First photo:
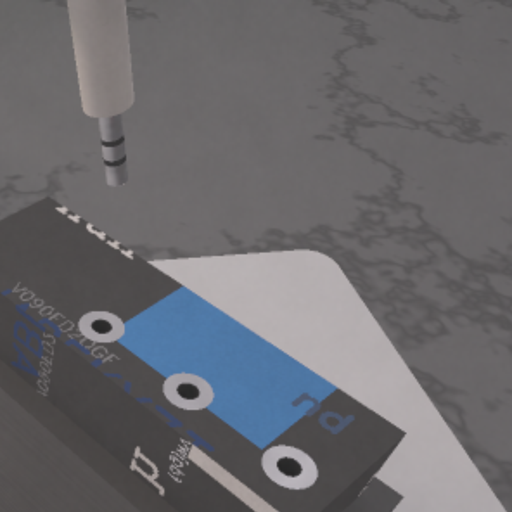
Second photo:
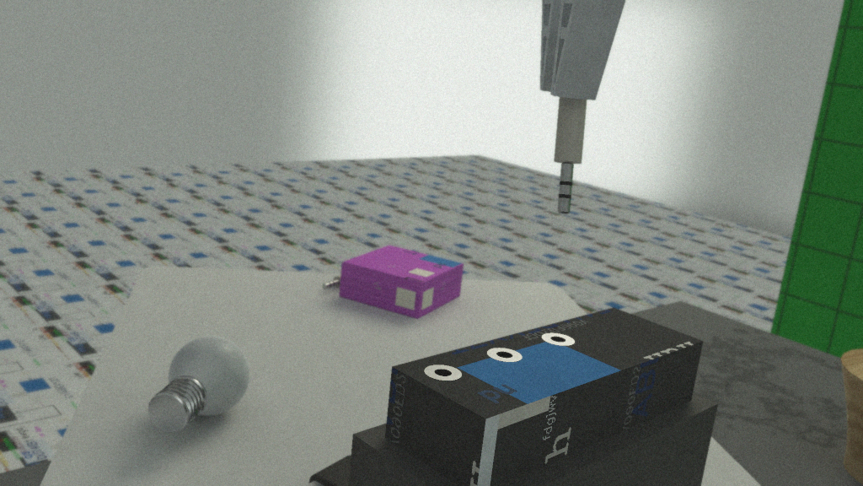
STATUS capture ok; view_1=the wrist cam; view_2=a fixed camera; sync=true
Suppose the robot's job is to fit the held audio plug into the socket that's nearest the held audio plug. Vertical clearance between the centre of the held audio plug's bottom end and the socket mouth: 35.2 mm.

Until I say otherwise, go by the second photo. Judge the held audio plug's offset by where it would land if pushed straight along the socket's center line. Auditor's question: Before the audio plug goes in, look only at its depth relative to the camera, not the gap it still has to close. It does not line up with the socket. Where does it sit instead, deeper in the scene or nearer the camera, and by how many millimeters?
Deeper in the scene, 2.2 mm
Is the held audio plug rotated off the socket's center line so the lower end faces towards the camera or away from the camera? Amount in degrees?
15° towards
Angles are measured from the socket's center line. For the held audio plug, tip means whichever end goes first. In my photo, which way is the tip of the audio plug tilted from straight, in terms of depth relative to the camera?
Toward the camera
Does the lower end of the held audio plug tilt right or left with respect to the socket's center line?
Right
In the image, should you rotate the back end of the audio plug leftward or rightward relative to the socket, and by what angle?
Rightward, 4°
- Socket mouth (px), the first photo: [101, 326]
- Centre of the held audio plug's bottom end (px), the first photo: [117, 182]
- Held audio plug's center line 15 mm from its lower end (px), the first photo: [107, 97]
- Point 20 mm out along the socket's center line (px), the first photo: [118, 246]
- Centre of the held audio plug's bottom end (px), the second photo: [563, 213]
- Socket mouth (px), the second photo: [558, 339]
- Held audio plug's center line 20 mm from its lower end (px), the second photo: [569, 140]
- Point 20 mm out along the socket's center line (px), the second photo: [568, 271]
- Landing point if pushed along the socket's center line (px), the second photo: [545, 334]
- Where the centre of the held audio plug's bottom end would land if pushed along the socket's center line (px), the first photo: [88, 337]
